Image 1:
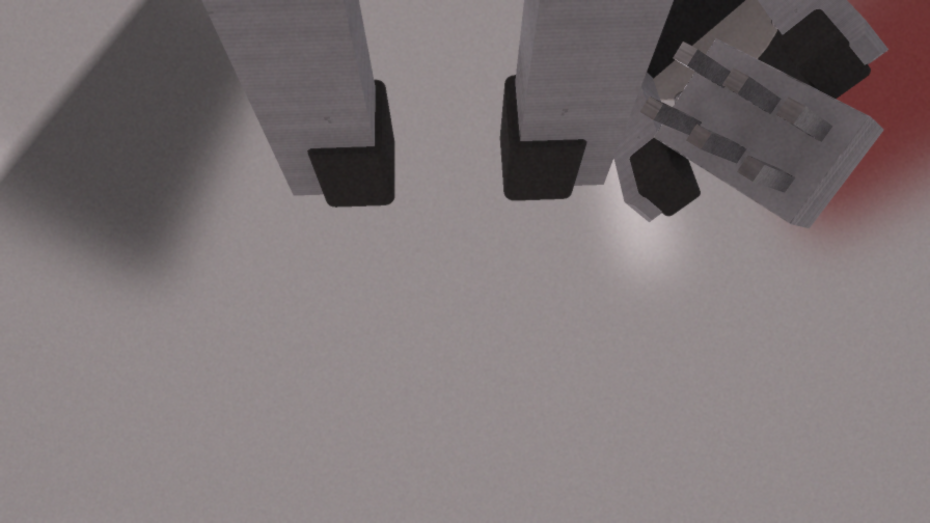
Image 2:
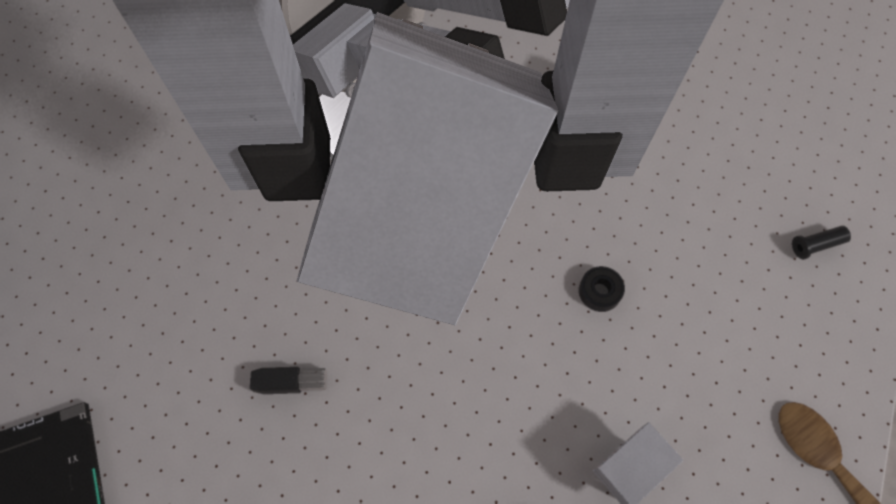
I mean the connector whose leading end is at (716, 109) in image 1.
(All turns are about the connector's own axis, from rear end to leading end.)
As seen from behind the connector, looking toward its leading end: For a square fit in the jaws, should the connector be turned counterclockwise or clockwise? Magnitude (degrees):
21.7° counterclockwise
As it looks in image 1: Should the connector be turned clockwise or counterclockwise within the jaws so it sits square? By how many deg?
21.7° clockwise
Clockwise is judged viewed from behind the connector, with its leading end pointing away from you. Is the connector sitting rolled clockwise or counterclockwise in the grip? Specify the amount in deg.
21.7° clockwise
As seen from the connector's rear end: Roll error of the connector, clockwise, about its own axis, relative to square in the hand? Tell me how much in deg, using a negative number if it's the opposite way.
+21.7
